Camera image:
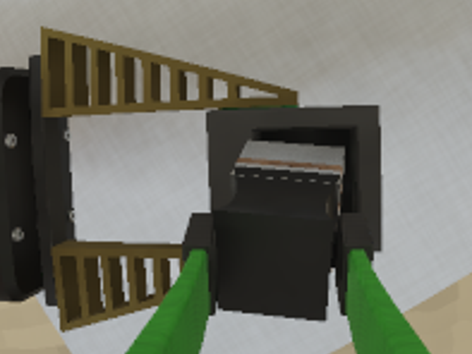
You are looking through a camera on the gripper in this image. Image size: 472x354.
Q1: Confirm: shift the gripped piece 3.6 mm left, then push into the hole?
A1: No. That move goes the wrong way. Swing the gripped piece's rear end 7° right and 22° up in the image, pivoting on its tip. Turn it 5° counterclockwise, as seen from its rear end. Move the gripped piece 3.6 mm right. Then guide it straight in.
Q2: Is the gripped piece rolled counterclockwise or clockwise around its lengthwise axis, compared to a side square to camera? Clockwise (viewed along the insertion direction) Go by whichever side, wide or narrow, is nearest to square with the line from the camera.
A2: Counterclockwise
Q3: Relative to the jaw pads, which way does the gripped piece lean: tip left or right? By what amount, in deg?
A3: 9° right
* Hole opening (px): (306, 179)
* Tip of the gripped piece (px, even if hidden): (295, 184)
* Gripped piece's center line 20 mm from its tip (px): (285, 219)
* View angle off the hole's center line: 6°
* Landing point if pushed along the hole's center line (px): (295, 182)
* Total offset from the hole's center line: 3.6 mm
